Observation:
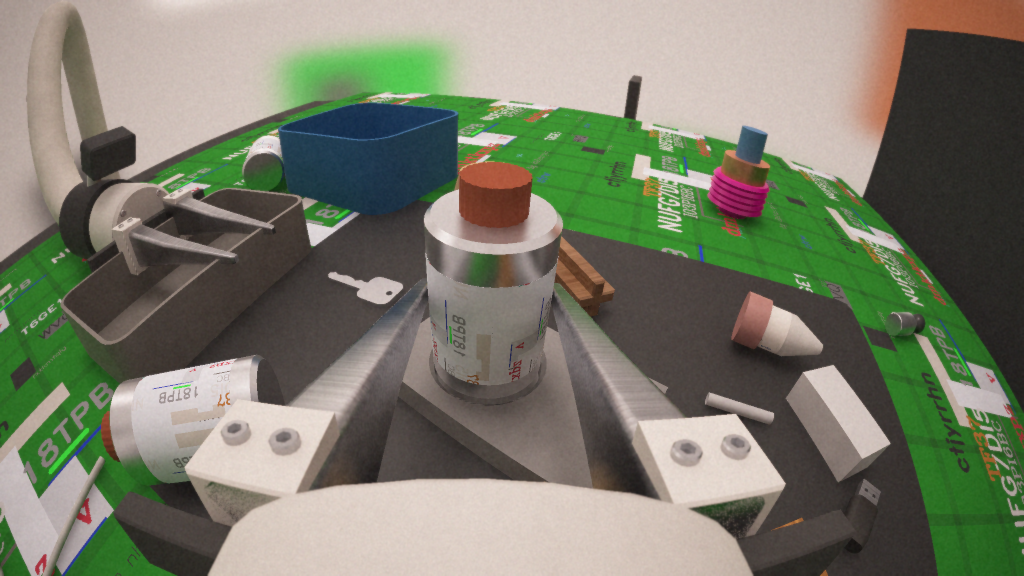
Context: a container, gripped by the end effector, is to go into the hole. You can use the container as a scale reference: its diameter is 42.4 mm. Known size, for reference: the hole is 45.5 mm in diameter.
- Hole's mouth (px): [487, 359]
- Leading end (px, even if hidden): [487, 359]
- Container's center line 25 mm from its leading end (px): [489, 312]
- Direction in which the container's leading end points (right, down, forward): [-0.06, 0.79, 0.61]
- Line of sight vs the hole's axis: 44°
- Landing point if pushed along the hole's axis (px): [486, 370]
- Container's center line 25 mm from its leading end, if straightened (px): [488, 310]

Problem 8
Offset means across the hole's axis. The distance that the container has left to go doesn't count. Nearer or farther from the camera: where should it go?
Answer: farther

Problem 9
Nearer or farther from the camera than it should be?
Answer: nearer

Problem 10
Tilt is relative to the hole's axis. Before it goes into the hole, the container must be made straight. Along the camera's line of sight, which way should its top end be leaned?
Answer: Away from the camera

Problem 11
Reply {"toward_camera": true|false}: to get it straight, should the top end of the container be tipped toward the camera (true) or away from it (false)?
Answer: {"toward_camera": false}
